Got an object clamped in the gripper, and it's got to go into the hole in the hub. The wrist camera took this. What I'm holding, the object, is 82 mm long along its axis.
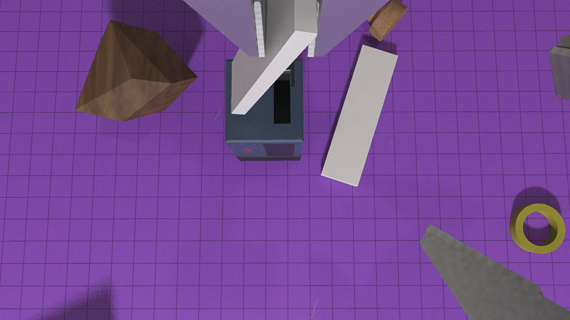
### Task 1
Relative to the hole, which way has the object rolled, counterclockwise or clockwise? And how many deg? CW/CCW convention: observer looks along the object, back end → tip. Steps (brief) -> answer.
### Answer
Across its tip, its midline runs from [231, 87] to [244, 89]
Matched to the hole, that would run from [231, 88] to [244, 89]
So it's rolled about 0°
=> 0 deg

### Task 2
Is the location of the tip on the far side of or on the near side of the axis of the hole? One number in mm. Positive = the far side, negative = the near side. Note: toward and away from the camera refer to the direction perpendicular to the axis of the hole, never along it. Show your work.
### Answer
Tip at [238, 88], hole at [282, 96]
Gap along the axis ≈ 9.6 mm
Pushed straight in, it lands at [240, 94]
Its miss has a component of 10.5 px to the far side
Scale that way ≈ 2.2 px/mm
Offset = 10.5 / 2.2 = 4.8 mm
=> 4.8

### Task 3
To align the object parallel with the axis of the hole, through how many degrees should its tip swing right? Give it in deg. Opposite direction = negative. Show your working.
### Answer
Tip at [238, 88]
50 mm back along its center line: [269, 41]
If it were straight, that would be at [219, 42]
The difference has a component of 48.9 px right
At about 3.27 px/mm, that's 48.9 / 3.27 = 15.0 mm
Its back end leans asin(15.0 / 50) = 17° that way, so its tip points left
=> 17
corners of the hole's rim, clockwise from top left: [273, 70], [290, 70], [290, 122], [273, 123]
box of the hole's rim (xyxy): [273, 70, 290, 123]
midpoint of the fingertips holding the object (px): [286, 33]
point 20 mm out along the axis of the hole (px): [281, 83]
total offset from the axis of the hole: 18.3 mm
